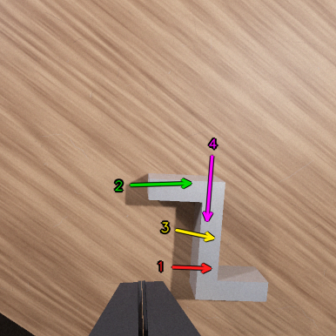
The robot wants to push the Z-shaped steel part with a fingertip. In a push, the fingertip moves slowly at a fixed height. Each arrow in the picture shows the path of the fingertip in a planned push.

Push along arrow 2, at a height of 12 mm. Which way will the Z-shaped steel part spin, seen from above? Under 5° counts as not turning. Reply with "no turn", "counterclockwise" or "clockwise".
clockwise
